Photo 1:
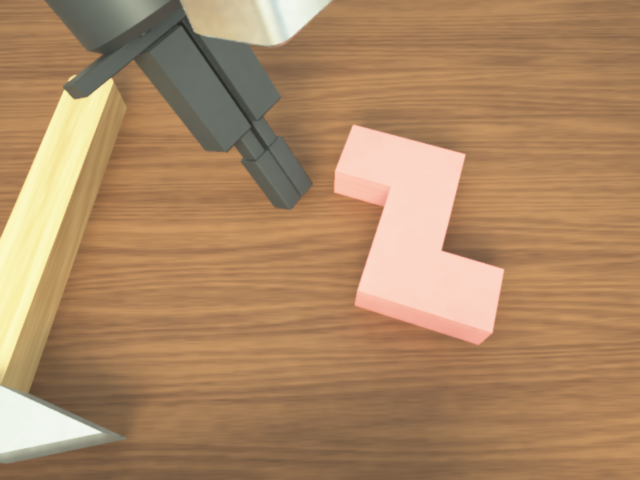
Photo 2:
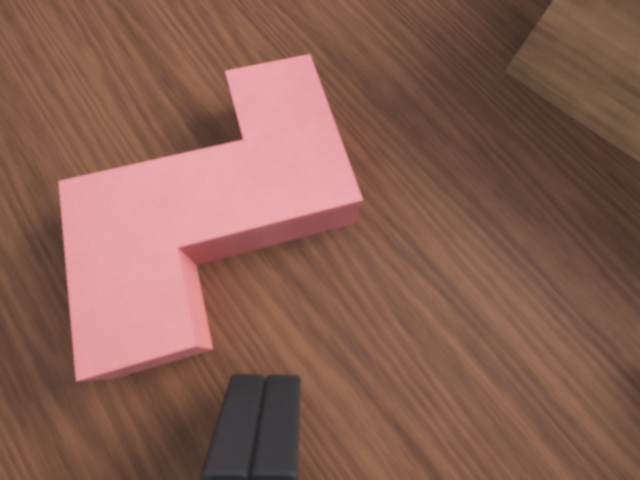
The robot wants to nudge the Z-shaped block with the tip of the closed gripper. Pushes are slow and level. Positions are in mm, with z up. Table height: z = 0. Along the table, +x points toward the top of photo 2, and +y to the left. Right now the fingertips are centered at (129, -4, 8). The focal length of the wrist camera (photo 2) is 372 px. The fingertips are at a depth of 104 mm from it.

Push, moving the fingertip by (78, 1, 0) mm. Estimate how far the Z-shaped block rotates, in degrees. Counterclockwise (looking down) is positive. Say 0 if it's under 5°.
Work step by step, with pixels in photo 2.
The push goes from (266, 394) to (272, 151).
In photo 2, it goes mostly up.
The center of mass is at (219, 204).
The push's line passes right of the center of mass.
Pushing up, right of the center of mass, turns it counterclockwise.
Answer: 28
